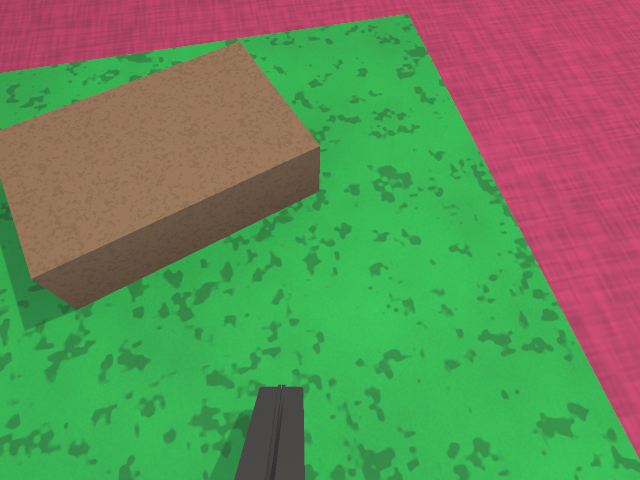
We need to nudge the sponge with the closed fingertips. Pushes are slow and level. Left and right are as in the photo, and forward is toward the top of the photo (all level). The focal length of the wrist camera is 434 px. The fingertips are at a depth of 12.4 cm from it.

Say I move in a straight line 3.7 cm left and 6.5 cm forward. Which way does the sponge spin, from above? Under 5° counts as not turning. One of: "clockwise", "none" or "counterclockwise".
none

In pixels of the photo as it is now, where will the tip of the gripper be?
[185, 202]

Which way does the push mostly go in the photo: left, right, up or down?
up

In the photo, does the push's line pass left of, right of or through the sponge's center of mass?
Through it
